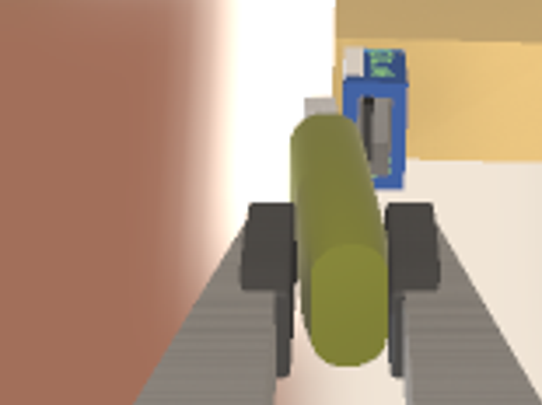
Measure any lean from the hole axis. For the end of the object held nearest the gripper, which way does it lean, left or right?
right
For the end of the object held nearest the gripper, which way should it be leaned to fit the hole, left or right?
left
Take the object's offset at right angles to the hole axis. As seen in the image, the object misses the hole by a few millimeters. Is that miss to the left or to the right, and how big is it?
To the left, 8.0 mm
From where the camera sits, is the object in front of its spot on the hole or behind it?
in front
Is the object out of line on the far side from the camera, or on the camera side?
On the camera side, 3.2 mm.
